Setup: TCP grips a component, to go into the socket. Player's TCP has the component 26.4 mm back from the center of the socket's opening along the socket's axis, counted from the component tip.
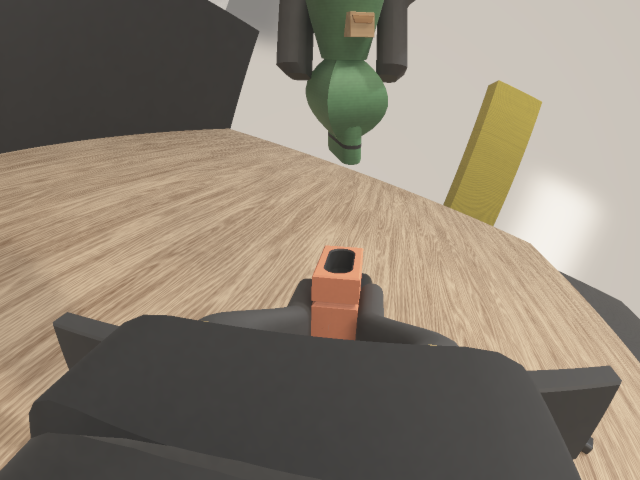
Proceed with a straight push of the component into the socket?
No. Tilt the component's rear end 14° away from the viewer, pivoting on its tip. Turn it 25° clockwise, as seen from its rear end. Then guide it straight in.
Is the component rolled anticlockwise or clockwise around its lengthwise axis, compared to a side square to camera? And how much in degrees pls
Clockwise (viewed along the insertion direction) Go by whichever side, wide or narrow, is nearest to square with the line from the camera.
20° anticlockwise
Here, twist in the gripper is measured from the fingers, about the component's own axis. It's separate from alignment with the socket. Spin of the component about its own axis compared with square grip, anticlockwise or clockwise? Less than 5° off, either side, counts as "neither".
Anticlockwise
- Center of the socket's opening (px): [340, 260]
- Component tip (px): [343, 155]
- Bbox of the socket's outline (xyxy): [325, 249, 353, 272]
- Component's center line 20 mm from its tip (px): [343, 71]
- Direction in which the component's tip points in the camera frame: [0.02, 0.84, 0.54]
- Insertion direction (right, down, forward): [-0.02, 0.95, 0.32]
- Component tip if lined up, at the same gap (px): [344, 155]
